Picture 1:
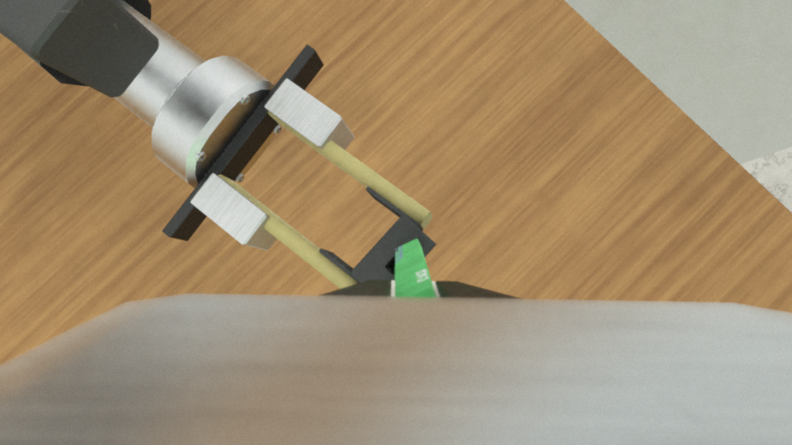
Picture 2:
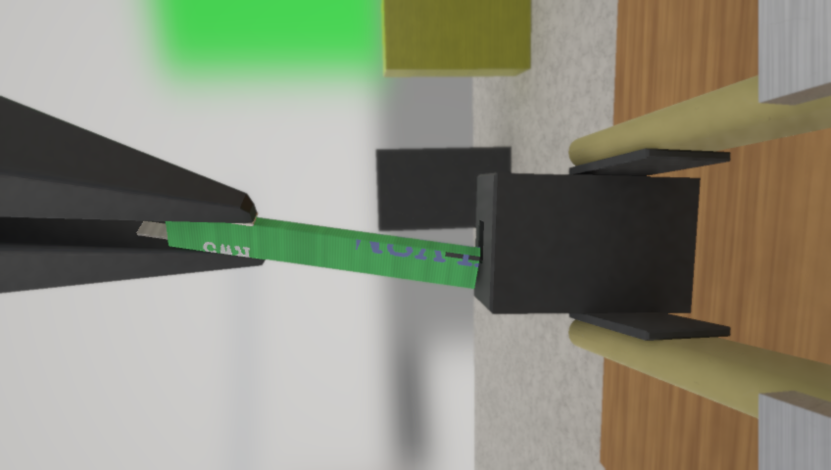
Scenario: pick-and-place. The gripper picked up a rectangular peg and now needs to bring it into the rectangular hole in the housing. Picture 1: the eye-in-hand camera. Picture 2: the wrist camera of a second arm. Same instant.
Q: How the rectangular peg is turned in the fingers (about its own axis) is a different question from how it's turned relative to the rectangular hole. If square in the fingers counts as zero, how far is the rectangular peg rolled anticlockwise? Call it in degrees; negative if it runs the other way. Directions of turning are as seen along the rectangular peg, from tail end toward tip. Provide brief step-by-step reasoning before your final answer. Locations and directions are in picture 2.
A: Across its tip, its midline runs from (474, 284) to (480, 251)
Square in the fingers, that would run from (474, 278) to (479, 257)
So it's rolled about 27° anticlockwise
=> 27
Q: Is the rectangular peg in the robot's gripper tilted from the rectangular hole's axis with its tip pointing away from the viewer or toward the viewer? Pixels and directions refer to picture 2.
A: toward
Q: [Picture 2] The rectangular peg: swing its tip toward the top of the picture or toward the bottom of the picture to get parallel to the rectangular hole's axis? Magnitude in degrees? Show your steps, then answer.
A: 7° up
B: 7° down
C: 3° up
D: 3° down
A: Tip at (477, 268)
50 mm back along its center line: (285, 241)
If it were straight, that would be at (276, 267)
The difference has a component of 25.8 px toward the top of the picture
At about 3.97 px/mm, that's 25.8 / 3.97 = 6.5 mm
Its tail end leans asin(6.5 / 50) = 7° that way, so its tip points toward the bottom of the picture
=> A
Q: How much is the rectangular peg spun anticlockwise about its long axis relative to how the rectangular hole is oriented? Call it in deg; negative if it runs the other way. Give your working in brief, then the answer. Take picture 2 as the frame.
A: Across its tip, its midline runs from (474, 284) to (480, 251)
Matched to the rectangular hole, that would run from (474, 287) to (479, 248)
So it's rolled about 22° clockwise
=> -22
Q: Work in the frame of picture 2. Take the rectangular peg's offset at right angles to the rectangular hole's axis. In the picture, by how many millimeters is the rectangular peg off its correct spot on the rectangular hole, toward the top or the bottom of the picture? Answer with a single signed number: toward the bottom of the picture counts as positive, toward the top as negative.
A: +6.8 mm
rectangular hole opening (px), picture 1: (397, 261)
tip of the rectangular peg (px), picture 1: (408, 248)
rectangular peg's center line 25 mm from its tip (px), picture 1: (410, 260)
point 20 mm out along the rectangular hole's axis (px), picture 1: (395, 261)
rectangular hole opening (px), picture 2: (480, 241)
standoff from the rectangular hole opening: 0.8 mm
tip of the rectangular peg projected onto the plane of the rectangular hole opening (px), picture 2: (480, 268)
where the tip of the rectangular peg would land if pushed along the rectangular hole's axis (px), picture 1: (408, 248)
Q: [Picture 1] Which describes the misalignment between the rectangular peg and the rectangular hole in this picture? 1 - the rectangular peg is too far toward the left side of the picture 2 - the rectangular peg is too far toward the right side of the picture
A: 2
